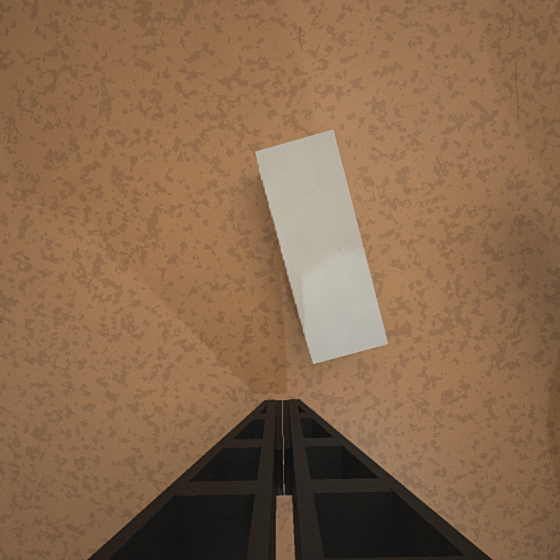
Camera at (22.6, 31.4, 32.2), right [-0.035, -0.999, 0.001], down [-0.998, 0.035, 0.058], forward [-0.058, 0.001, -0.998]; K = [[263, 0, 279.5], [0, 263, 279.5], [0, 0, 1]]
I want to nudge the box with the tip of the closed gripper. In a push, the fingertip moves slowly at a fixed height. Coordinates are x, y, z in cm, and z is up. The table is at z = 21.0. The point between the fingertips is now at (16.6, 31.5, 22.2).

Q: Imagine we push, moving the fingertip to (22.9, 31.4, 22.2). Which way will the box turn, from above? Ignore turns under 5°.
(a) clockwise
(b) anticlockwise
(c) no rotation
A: c

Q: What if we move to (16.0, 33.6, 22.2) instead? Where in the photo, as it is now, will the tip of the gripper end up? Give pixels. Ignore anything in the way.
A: (228, 433)

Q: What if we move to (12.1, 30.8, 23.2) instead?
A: (304, 552)
